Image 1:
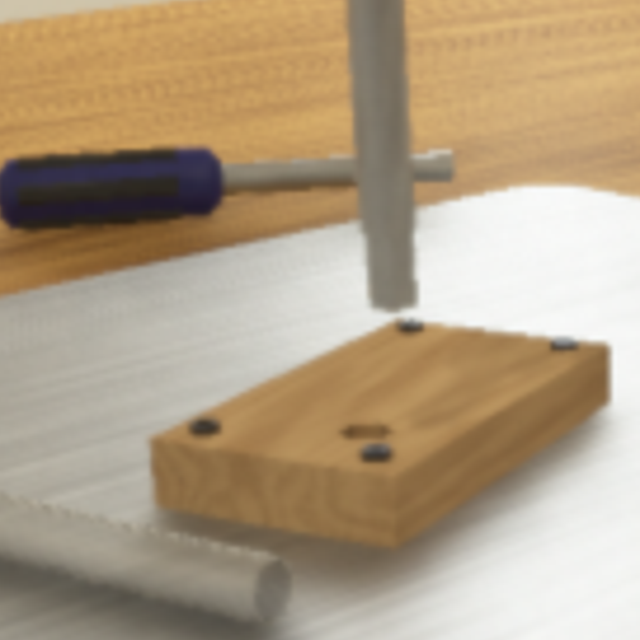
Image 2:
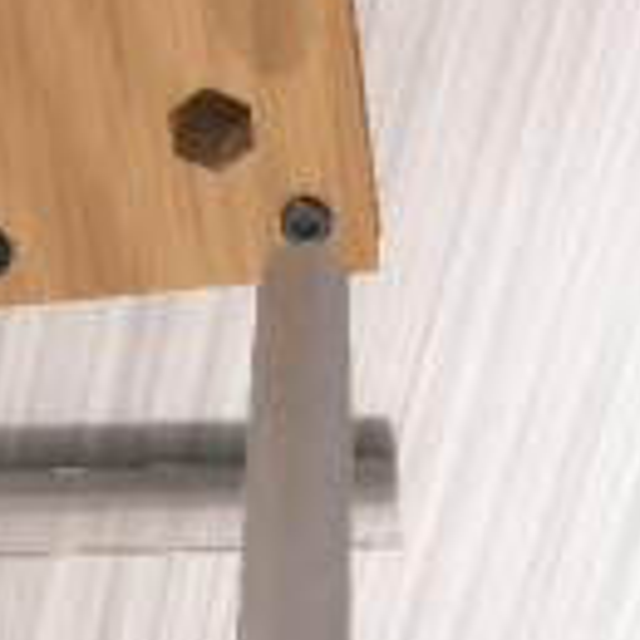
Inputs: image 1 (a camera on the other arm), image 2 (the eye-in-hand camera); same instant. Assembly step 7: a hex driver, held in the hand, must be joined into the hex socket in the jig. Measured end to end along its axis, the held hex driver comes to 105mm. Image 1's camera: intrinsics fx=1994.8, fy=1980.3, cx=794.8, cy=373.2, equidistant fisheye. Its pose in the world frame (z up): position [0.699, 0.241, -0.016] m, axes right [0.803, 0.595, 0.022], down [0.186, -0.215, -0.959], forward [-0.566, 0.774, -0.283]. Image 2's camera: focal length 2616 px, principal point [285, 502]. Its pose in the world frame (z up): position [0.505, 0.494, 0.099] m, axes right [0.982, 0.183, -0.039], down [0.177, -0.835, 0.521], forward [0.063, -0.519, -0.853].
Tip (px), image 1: [393, 305]
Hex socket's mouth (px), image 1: [366, 431]
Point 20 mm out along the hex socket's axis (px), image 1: [360, 286]
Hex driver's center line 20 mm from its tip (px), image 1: [383, 153]
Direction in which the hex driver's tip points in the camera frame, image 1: [0.00, 0.93, 0.37]
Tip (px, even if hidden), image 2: [303, 276]
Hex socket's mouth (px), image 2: [212, 130]
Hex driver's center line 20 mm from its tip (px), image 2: [299, 427]
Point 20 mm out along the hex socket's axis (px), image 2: [195, 237]
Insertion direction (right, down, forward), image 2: [0.04, -0.52, 0.85]
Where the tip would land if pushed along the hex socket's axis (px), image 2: [311, 170]
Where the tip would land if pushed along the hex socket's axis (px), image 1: [399, 448]

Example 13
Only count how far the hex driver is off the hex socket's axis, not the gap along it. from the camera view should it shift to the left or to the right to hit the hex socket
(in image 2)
to the left

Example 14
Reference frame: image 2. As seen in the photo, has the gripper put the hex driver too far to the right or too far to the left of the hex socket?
It has put it too far to the right.

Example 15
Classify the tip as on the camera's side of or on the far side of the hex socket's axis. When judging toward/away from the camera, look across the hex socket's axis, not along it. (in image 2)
Far side

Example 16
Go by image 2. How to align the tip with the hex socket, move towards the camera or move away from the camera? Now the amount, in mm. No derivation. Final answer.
3 mm towards

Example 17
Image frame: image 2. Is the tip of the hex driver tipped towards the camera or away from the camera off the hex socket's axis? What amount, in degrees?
5° towards

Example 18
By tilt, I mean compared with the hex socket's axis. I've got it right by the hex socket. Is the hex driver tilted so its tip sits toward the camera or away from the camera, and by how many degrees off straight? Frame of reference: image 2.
Tip toward the camera, 5°

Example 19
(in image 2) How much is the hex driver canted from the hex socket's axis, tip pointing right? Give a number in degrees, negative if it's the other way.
-2

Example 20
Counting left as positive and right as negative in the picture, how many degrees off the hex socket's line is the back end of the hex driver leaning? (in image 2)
-2°

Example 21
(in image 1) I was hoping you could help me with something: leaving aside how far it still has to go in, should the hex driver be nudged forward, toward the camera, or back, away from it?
back

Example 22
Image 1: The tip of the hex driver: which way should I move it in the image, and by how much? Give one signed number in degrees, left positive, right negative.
2°

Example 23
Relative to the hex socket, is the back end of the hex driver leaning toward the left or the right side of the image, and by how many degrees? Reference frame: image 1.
Toward the left side, 2 degrees
